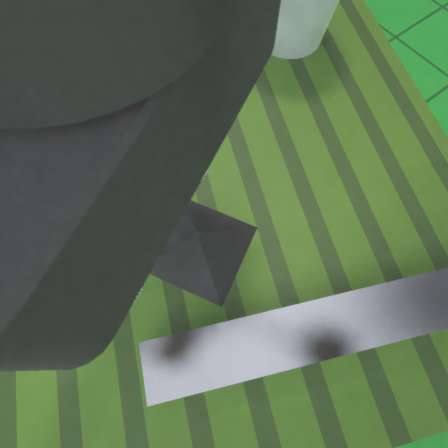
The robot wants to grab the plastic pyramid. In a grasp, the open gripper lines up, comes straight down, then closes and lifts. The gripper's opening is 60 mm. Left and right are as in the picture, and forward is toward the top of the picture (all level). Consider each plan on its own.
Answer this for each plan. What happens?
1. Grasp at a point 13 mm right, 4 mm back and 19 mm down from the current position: It slips out of the fingers as they lift.
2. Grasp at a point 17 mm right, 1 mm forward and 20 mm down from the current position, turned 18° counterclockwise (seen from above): It slips out of the fingers as they lift.
